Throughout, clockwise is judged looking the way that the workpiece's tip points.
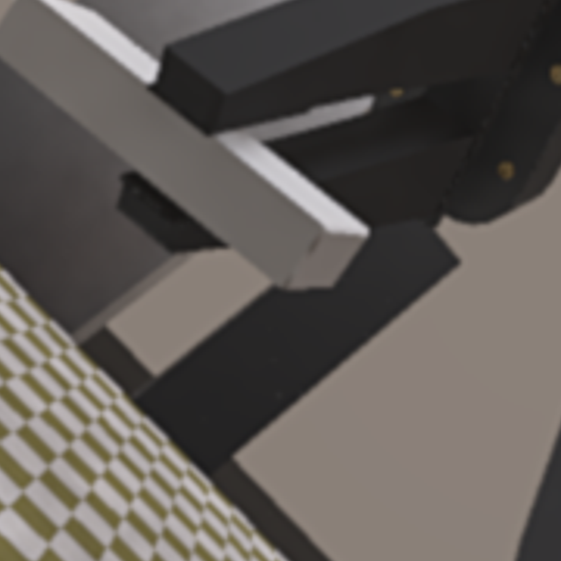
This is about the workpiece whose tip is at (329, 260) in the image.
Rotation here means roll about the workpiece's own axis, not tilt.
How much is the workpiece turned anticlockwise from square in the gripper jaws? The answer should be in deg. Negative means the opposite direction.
22.7
